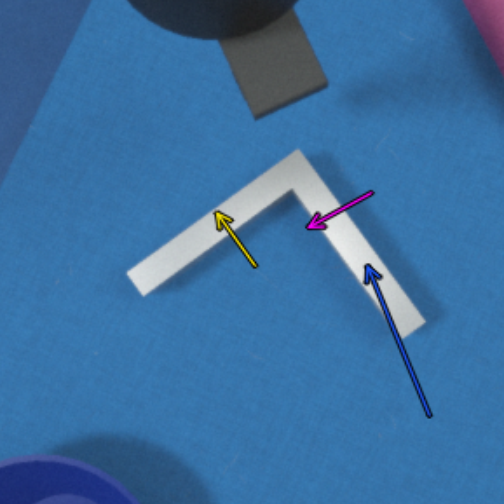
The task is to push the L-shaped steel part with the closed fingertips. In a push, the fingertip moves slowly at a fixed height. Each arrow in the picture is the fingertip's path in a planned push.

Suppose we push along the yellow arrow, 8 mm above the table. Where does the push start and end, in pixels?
From (255, 266) to (217, 213)

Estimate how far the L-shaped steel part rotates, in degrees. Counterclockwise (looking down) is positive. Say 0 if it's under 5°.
-13
